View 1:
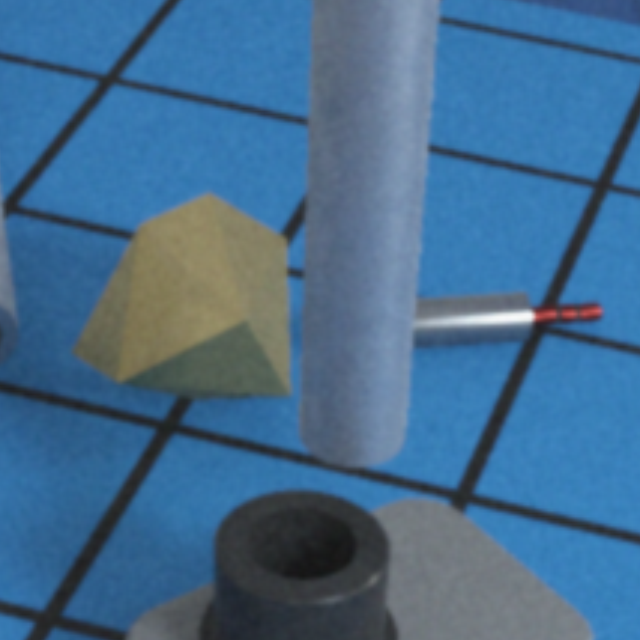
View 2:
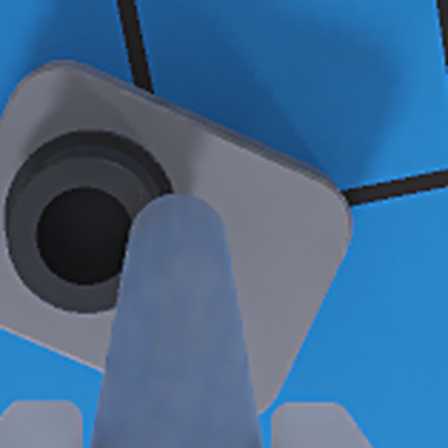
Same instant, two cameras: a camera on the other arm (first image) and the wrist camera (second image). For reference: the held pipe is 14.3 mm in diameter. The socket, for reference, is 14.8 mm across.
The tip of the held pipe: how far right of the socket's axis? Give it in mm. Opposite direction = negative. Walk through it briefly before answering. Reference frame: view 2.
Leading end at (178,243), socket at (85,236)
Gap along the axis ≈ 9.0 mm
Pushed straight in, it lands at (178,233)
Its miss has a component of 93.0 px right
Scale that way ≈ 6.68 px/mm
Offset = 93.0 / 6.68 = 13.9 mm
Final answer: 13.9

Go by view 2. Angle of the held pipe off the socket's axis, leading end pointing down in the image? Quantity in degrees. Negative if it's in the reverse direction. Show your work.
Leading end at (178,243)
50 mm back along its center line: (177,313)
If it were straight, that would be at (177,314)
The difference has a component of 0.5 px up in the image
At about 8.51 px/mm, that's 0.5 / 8.51 = 0.1 mm
Its rear end leans asin(0.1 / 50) = 0° that way
Final answer: 0

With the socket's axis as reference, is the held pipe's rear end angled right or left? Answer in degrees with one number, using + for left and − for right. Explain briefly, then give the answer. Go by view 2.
Leading end at (178,243)
50 mm back along its center line: (177,313)
If it were straight, that would be at (177,314)
The difference has a component of 0.3 px left
At about 8.66 px/mm, that's 0.3 / 8.66 = 0.0 mm
Its rear end leans asin(0.0 / 50) = 0° that way
Final answer: 0
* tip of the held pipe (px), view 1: (352,434)
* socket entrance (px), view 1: (302,543)
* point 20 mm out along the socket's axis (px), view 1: (306,421)
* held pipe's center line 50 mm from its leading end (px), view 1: (370,87)
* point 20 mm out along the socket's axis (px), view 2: (77,259)
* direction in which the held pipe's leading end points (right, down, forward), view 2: [0.01, -0.28, 0.96]
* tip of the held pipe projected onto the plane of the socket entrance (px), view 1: (349,487)
